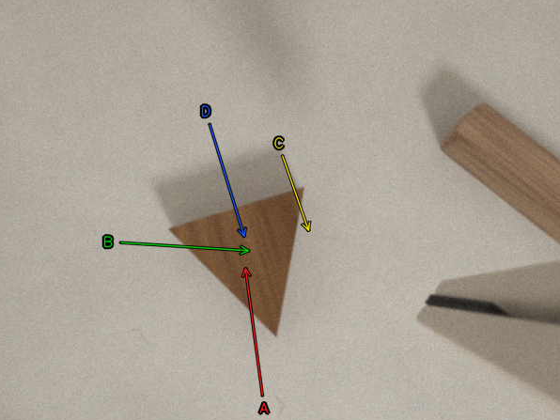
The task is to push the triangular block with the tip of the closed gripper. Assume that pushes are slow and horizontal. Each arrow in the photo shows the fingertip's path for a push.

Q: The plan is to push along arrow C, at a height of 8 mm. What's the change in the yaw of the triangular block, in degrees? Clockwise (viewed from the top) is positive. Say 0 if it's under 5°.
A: 37
